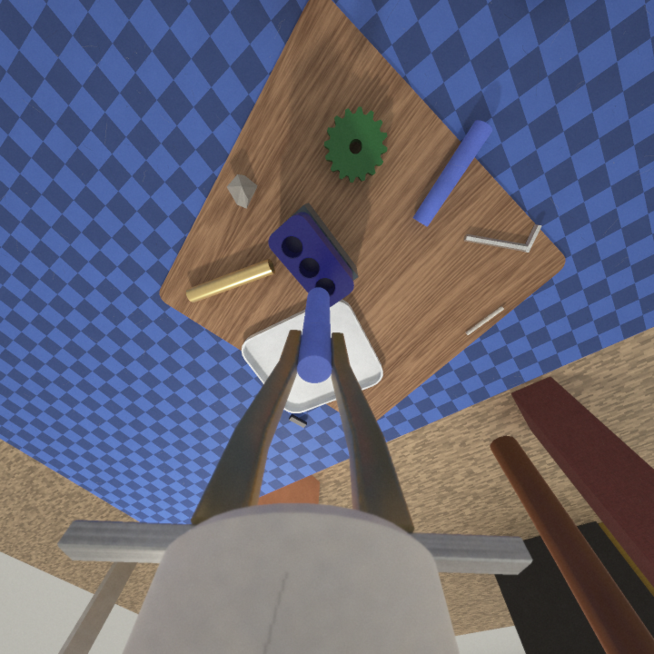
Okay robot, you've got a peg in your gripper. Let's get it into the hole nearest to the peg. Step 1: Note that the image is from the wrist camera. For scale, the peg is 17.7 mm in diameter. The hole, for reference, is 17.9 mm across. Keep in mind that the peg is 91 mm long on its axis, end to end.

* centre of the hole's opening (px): (325,287)
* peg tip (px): (318,297)
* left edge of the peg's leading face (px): (307,296)
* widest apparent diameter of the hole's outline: 20 px
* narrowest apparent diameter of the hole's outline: 19 px
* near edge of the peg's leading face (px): (320,287)
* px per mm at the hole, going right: 1.1
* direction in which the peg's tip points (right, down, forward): [0.00, -0.49, 0.87]
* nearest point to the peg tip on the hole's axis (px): (323,300)
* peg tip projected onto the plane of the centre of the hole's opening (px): (321,285)
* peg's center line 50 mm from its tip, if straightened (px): (312,326)
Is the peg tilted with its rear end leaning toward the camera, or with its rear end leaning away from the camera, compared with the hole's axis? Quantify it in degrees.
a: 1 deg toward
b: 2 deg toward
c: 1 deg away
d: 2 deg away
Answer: d
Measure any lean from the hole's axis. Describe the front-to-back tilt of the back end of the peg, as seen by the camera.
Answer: Leaning away from the camera
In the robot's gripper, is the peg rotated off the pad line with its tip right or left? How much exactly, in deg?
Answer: 0 deg
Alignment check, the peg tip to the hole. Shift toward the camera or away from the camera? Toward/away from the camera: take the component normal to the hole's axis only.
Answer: away
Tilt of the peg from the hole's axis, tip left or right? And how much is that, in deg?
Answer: left, 3 deg
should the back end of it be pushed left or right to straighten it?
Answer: left
